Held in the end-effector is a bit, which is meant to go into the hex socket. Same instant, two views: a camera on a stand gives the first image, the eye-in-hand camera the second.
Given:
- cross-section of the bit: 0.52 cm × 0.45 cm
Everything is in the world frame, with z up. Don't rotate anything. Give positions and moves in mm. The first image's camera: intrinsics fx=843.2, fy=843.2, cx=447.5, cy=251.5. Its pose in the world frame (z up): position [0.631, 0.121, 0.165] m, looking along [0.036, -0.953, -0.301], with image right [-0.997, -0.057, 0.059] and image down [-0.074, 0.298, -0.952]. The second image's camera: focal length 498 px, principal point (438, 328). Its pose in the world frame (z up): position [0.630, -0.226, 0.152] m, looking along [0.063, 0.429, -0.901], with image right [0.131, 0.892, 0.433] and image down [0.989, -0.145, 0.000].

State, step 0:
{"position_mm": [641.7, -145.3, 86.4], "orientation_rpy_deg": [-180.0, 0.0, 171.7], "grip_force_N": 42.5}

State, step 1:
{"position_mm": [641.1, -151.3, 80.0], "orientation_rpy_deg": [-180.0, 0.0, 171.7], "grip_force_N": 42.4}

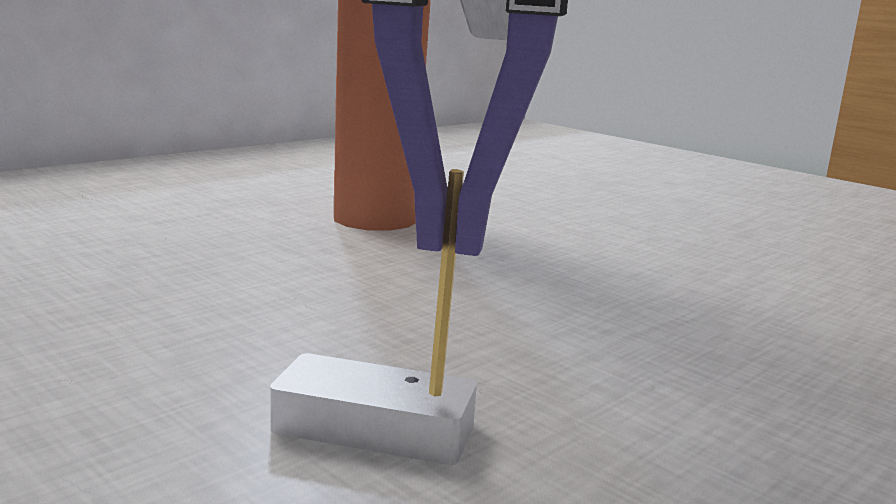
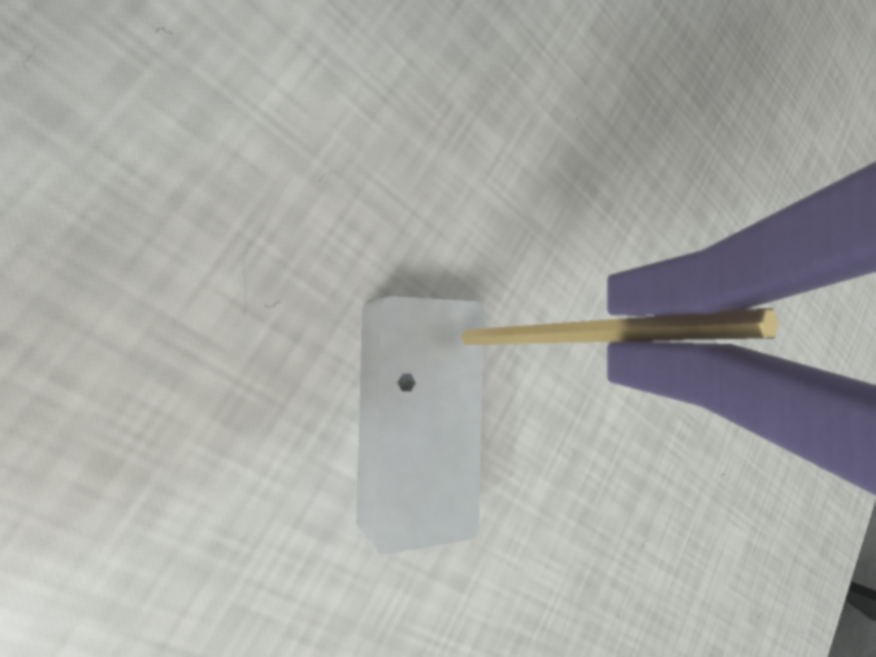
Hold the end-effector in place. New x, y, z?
[641.1, -151.3, 80.0]
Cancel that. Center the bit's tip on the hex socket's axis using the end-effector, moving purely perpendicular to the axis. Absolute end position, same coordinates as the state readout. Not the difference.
[651.4, -170.5, 80.0]
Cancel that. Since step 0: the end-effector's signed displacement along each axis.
[-0.6, -6.0, -6.4]
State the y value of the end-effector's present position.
-151.3
